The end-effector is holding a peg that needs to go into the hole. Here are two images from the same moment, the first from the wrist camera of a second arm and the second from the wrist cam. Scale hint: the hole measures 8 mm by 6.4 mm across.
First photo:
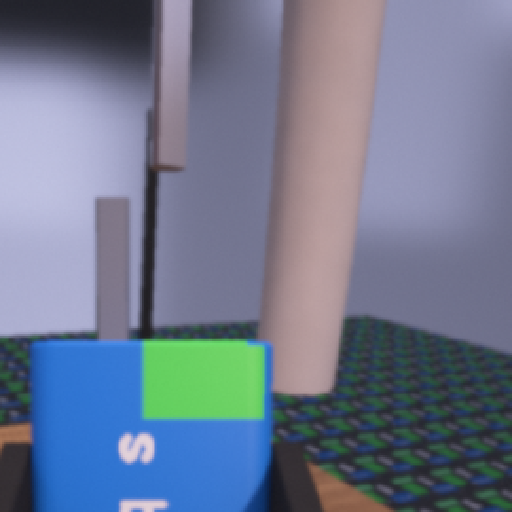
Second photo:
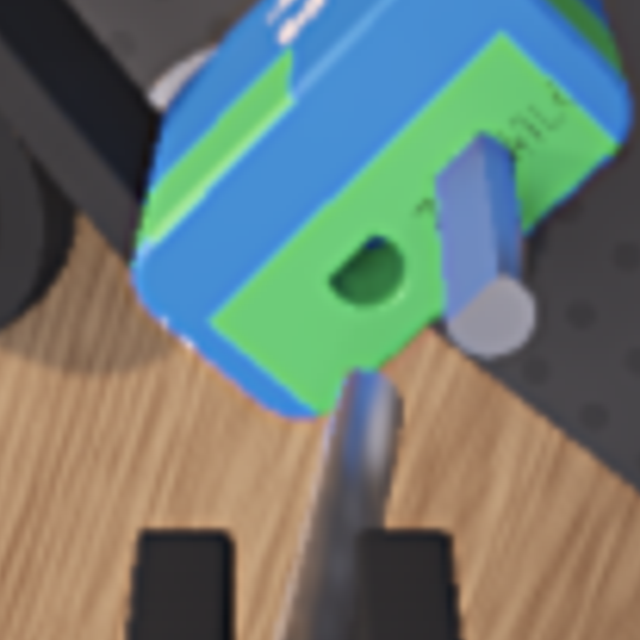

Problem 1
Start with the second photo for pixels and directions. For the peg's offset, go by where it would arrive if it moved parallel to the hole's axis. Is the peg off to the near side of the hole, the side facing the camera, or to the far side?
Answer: near
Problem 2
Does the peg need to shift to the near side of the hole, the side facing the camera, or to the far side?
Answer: far
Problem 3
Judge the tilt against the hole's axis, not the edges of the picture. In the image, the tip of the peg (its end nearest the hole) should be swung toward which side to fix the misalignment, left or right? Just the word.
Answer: left
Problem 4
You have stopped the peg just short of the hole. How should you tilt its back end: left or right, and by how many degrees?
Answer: Right, 5°
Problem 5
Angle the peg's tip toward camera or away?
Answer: toward
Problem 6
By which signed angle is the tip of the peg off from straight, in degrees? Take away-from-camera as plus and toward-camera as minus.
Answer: +3°
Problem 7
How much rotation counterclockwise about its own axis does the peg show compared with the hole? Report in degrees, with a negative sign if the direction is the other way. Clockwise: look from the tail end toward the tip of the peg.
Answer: 26
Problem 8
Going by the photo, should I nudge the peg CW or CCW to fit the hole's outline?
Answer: Nudge it 26° CW.
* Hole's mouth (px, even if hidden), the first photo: [179, 347]
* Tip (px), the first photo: [167, 167]
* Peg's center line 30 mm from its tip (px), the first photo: [172, 9]
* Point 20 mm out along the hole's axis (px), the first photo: [179, 255]
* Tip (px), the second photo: [360, 409]
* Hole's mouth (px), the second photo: [367, 272]
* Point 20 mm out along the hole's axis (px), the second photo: [368, 364]
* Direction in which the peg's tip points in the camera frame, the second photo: [0.09, -0.50, 0.86]
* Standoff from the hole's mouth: 37.3 mm
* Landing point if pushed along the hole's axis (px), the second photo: [359, 228]
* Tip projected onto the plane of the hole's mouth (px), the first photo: [167, 346]
